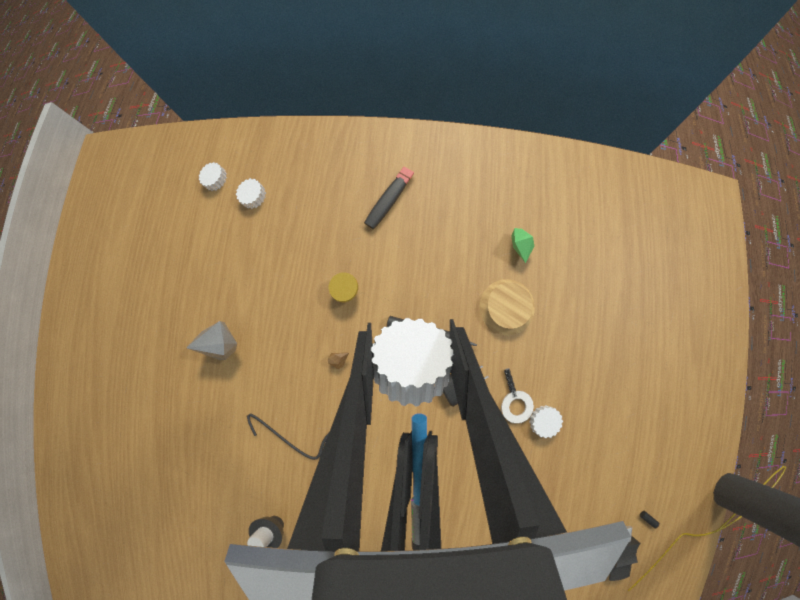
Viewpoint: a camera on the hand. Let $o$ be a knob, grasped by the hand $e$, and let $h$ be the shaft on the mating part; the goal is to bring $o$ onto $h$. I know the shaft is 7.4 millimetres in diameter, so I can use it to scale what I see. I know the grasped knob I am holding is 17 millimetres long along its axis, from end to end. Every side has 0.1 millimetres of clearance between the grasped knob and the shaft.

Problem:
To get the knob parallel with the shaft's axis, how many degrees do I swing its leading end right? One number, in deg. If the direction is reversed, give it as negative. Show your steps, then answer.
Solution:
Leading end at (411, 372)
10 mm back along its center line: (412, 360)
If it were straight, that would be at (411, 352)
The difference has a component of 1.0 px right
At about 2.33 px/mm, that's 1.0 / 2.33 = 0.4 mm
Its back end leans asin(0.4 / 10) = 2° that way, so its leading end points left
So: 2
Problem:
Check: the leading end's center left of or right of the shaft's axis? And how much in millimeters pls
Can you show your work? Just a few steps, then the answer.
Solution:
Leading end at (411, 372), shaft at (419, 418)
Gap along the axis ≈ 26.5 mm
Pushed straight on, it lands at (412, 417)
Its miss has a component of 6.5 px left
Scale that way ≈ 2.09 px/mm
Offset = 6.5 / 2.09 = 3.1 mm
So: left, 3.1 mm
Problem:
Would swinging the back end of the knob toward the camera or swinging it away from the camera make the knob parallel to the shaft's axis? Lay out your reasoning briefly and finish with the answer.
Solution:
If it were straight, the knob would be seen about 56° from end-on
It's seen about 31° from end-on
Its back end leans 56 - 31 = 25° toward the camera, so its leading end points away from the camera
So: away
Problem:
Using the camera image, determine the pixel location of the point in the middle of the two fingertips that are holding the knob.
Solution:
(411, 343)
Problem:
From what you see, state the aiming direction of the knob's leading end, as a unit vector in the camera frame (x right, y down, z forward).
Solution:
[0.00, 0.65, 0.76]
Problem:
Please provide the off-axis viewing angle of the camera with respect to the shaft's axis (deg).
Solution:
50°
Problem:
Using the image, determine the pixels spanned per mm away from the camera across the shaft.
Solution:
1.3
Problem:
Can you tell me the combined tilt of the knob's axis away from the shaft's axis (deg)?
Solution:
26°
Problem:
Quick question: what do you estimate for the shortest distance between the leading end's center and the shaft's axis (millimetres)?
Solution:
3.2 mm
